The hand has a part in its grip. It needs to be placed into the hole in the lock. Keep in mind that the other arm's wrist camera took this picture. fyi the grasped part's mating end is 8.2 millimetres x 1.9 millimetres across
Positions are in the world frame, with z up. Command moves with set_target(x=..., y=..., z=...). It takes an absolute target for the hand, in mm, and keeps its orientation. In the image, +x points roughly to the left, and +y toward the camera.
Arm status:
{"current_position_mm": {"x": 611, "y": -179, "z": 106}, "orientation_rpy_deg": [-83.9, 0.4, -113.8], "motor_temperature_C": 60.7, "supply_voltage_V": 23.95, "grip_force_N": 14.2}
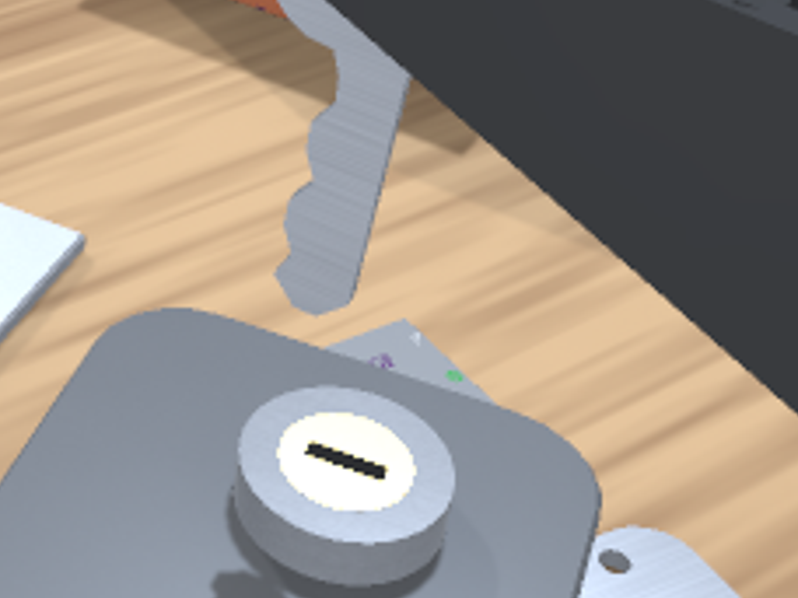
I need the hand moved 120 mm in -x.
set_target(x=491, y=-179, z=106)
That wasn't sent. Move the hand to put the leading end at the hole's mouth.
set_target(x=605, y=-178, z=87)
